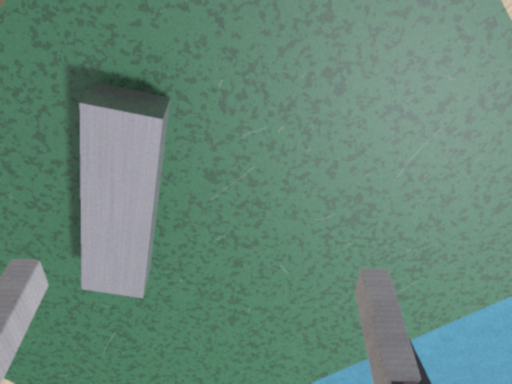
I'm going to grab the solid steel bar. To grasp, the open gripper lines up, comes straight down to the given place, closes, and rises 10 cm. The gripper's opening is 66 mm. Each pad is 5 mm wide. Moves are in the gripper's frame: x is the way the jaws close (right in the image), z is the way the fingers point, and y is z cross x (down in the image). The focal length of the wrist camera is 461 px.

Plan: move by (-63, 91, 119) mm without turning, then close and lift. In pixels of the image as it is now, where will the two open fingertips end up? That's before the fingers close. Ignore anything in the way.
(51, 221) and (174, 224)

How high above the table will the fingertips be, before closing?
25 mm

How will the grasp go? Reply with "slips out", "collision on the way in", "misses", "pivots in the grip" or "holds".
misses

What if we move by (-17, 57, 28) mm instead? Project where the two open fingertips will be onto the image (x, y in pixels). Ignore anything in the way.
(68, 326) and (265, 331)
